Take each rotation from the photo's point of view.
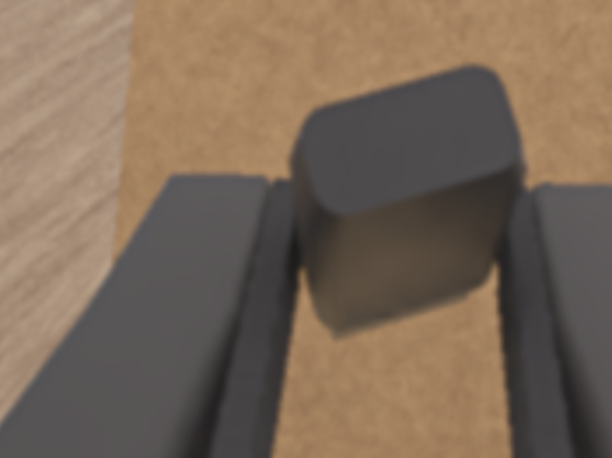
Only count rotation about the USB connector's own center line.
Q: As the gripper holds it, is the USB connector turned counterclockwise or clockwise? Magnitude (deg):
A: Counterclockwise, 19°
